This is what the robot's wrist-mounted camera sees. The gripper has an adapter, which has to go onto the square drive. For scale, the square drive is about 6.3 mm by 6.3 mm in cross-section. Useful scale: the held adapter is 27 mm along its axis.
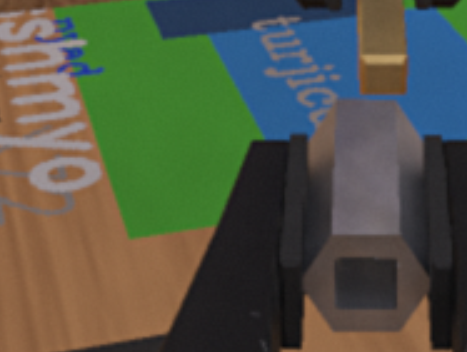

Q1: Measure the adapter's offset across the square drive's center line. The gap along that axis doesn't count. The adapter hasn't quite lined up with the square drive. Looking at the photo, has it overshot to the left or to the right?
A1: It has overshot to the left.
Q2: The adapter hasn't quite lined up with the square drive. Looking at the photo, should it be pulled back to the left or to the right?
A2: It should be pulled back to the right.
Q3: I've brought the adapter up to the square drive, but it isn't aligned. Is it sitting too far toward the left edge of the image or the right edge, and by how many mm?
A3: The left edge, 2.6 mm
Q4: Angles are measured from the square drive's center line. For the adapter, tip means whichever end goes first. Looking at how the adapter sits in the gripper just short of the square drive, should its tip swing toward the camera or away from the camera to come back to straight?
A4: Its tip should swing 5° toward the camera.
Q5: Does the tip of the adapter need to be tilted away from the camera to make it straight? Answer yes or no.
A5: no
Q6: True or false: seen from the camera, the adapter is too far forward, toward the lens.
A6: False
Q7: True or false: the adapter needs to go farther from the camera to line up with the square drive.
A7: False
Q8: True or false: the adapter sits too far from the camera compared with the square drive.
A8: True
